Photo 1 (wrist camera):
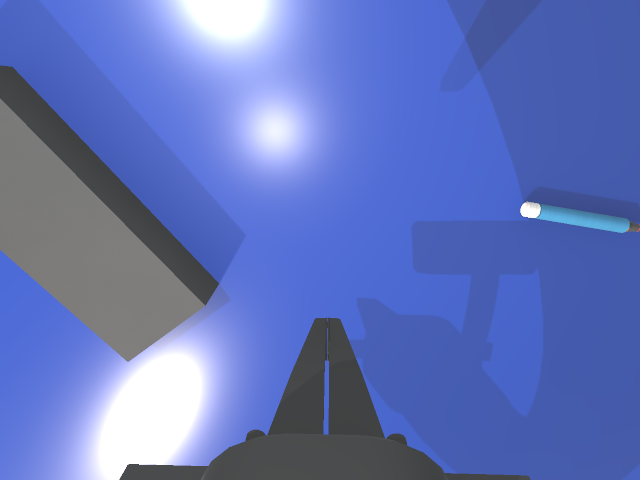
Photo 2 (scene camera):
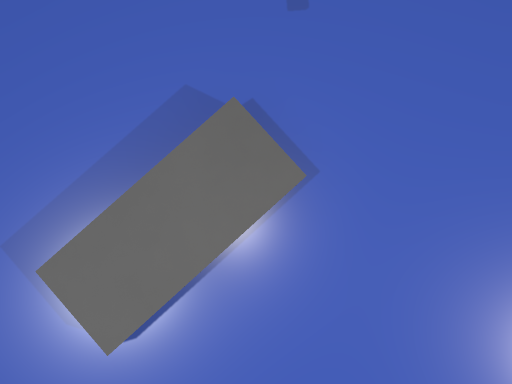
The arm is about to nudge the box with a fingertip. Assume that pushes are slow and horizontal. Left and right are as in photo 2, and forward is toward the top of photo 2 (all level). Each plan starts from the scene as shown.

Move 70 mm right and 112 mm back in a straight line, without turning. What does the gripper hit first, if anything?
Nothing

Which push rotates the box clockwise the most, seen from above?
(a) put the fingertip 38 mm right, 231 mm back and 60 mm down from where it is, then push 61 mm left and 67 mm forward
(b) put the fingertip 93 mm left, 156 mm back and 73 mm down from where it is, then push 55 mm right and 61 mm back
(a)

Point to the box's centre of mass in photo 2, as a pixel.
(176, 223)

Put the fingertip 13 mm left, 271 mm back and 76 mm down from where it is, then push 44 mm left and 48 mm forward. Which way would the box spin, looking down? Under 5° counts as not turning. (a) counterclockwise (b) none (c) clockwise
c

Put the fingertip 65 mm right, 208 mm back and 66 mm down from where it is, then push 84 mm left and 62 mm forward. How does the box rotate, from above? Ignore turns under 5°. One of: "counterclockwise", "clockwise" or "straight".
counterclockwise
